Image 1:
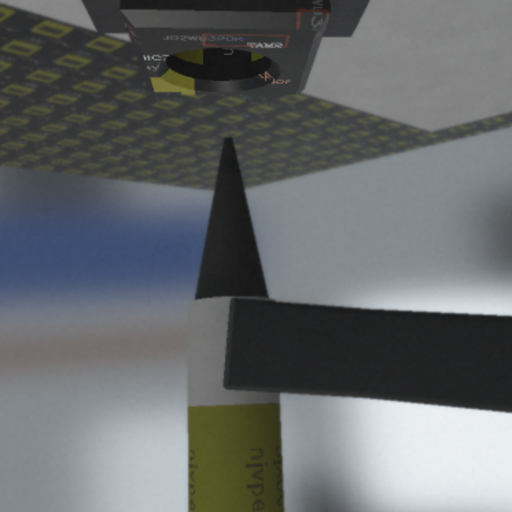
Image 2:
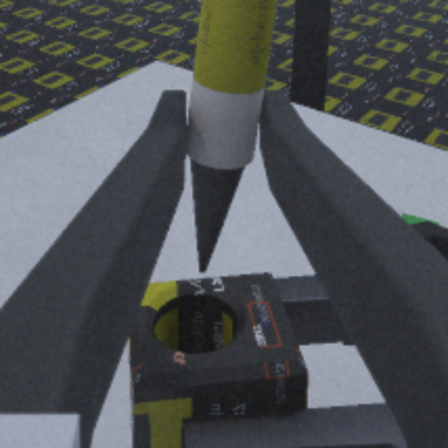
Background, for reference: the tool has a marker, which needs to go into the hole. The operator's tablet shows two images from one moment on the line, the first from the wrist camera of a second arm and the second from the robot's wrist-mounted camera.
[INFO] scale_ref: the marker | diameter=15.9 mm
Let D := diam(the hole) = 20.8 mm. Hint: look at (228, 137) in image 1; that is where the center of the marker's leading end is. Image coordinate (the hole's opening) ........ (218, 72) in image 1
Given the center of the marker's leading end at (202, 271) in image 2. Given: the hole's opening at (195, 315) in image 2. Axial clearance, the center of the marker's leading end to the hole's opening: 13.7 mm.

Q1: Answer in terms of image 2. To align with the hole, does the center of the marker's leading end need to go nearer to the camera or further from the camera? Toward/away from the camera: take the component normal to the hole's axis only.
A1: further
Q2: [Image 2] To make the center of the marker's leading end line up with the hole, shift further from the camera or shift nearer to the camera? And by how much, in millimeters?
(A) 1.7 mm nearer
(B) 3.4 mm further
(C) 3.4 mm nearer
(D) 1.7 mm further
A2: D
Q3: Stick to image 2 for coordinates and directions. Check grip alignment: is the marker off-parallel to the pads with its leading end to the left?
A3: yes
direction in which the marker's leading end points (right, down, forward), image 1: [-0.04, -0.96, 0.28]
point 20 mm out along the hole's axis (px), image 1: (218, 171)
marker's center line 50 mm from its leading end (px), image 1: (234, 411)
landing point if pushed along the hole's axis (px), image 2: (202, 320)
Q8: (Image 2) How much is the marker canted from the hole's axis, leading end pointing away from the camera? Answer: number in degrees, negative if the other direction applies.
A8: 0.2
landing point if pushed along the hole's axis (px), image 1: (228, 69)
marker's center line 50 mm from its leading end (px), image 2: (229, 74)
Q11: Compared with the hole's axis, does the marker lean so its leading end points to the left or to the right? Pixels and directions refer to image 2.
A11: left
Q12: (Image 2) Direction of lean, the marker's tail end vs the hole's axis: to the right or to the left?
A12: right
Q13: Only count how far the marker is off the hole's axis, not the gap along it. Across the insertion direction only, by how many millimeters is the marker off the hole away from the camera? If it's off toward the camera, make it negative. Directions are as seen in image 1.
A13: -1.4 mm
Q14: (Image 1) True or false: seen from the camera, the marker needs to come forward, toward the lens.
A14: False
